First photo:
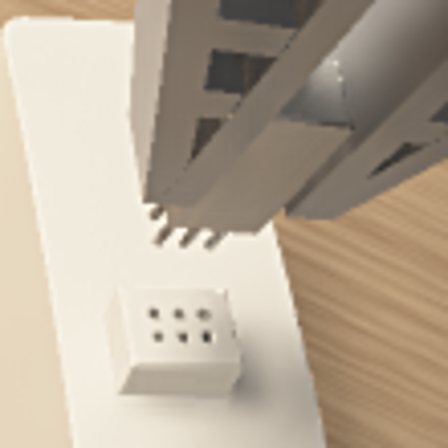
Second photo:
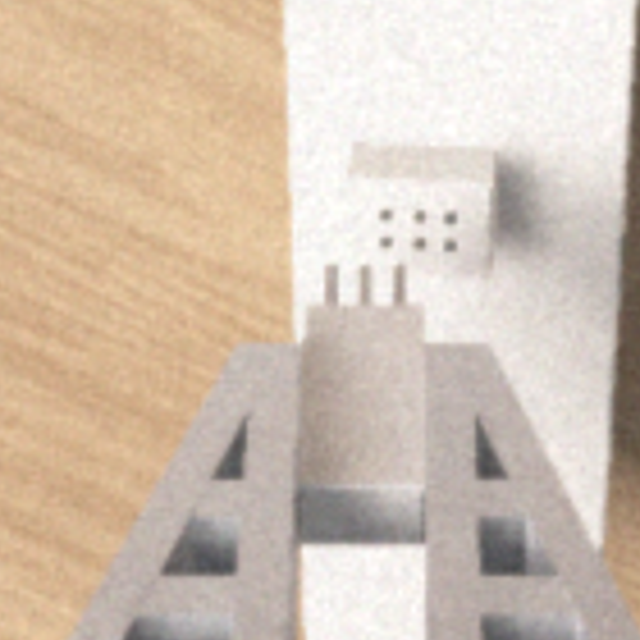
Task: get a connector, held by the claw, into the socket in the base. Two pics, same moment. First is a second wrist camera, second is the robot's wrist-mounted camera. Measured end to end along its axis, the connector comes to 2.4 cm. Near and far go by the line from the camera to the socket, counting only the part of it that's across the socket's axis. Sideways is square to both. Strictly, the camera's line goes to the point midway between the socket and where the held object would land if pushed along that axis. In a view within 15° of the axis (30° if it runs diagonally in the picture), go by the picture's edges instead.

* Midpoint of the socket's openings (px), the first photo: [182, 325]
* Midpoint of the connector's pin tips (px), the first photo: [181, 231]
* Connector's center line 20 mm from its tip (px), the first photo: [275, 116]
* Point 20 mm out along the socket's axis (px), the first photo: [248, 201]
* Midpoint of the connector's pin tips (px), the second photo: [366, 281]
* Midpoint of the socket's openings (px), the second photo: [419, 231]
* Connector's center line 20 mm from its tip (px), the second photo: [362, 472]
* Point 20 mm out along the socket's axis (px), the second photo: [399, 375]
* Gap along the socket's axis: 0.0117 m
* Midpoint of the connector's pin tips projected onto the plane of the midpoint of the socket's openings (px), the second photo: [379, 201]
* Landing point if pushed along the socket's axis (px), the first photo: [147, 301]
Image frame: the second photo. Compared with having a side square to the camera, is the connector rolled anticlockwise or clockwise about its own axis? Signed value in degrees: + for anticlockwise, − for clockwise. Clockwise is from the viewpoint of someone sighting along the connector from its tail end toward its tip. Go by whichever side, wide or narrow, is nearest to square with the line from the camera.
1.6
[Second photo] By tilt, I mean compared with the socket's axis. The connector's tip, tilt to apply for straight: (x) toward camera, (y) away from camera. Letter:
y
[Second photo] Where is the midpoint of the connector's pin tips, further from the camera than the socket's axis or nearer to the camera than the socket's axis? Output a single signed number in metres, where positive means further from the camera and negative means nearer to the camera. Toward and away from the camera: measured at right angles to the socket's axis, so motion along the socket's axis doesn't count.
-0.0022
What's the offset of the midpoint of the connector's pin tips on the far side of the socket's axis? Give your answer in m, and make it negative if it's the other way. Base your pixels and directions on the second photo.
-0.0022
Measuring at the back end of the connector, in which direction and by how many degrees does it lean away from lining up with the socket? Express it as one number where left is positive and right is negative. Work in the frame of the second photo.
-5.4°
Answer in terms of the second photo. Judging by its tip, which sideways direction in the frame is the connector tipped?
Left
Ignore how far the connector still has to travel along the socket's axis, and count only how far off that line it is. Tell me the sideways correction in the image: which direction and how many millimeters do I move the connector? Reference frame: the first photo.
Right, 4.1 mm
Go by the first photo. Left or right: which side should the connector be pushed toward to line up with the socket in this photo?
right
